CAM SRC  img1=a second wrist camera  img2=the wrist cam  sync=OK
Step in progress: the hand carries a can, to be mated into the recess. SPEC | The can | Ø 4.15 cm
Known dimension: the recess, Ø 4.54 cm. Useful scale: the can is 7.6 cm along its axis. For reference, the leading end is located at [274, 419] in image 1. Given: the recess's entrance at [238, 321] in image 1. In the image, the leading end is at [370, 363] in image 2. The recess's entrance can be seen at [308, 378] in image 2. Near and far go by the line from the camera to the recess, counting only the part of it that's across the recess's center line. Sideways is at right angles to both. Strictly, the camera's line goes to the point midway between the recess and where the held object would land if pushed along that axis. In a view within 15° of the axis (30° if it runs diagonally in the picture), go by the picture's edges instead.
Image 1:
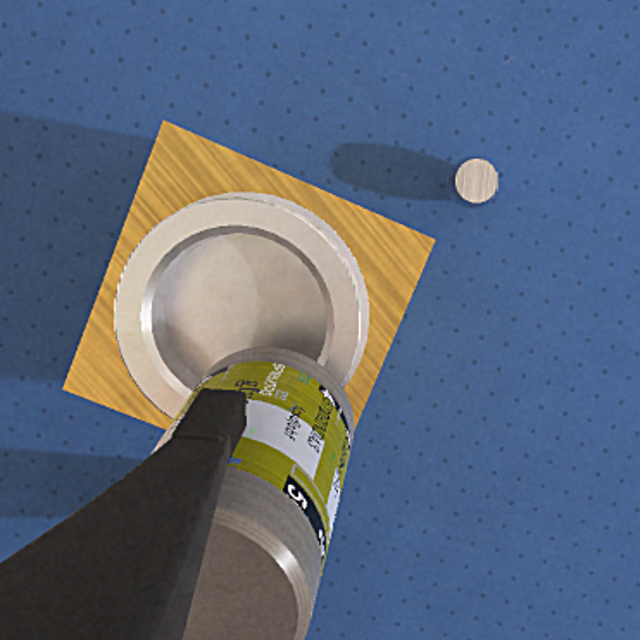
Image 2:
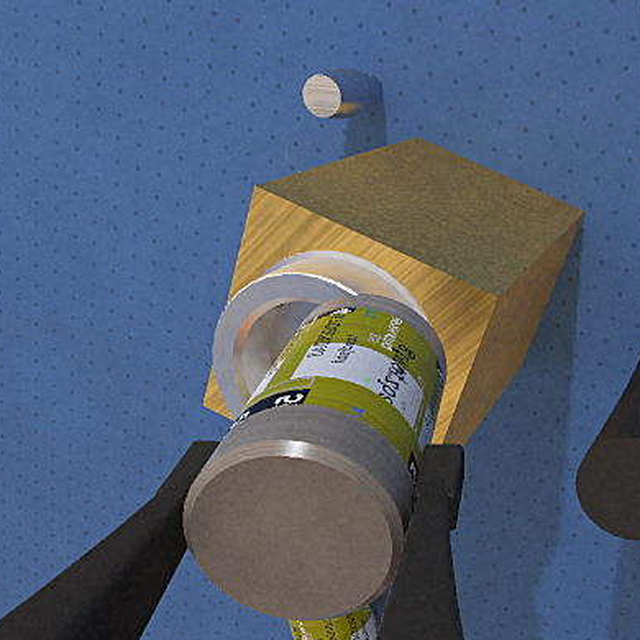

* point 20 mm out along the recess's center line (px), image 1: [224, 331]
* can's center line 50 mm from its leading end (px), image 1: [227, 527]
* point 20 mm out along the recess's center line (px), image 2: [271, 407]
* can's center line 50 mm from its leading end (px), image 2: [325, 465]
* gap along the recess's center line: 0.0080 m
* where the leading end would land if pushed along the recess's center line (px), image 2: [383, 352]
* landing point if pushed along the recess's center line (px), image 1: [277, 412]

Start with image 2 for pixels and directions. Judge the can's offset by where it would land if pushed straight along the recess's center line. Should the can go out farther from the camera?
Yes

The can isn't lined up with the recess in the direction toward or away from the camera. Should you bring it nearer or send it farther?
Farther

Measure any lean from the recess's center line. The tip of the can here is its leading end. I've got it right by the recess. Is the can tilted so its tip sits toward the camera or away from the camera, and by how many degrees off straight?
Tip away from the camera, 8°

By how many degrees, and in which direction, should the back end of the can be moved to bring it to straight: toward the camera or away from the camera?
8°, away from the camera

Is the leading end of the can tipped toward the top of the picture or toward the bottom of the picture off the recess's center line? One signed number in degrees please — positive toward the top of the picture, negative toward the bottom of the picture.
+12
